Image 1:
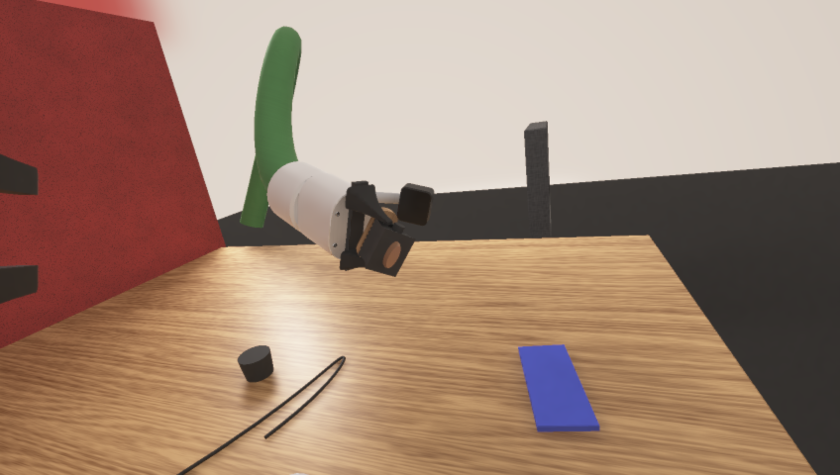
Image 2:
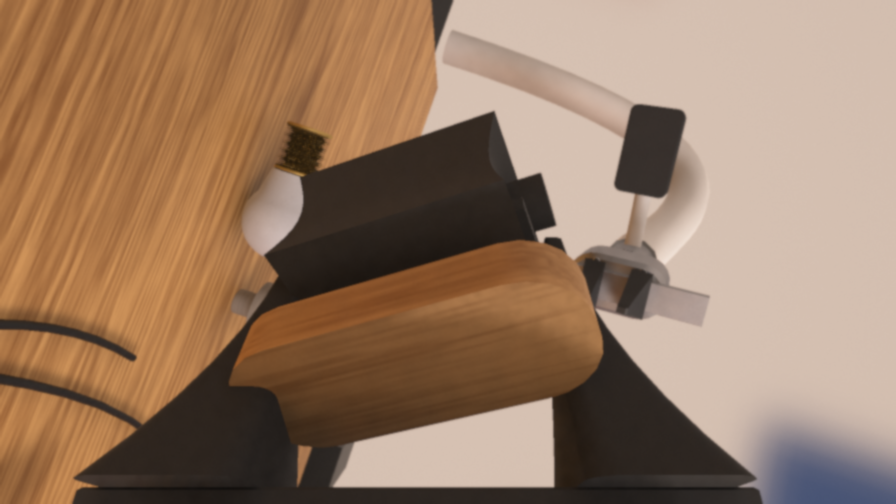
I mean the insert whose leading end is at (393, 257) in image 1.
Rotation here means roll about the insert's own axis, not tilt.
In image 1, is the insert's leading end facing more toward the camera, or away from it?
Toward
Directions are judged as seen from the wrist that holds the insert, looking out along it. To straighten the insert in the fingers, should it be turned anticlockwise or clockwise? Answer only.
Clockwise
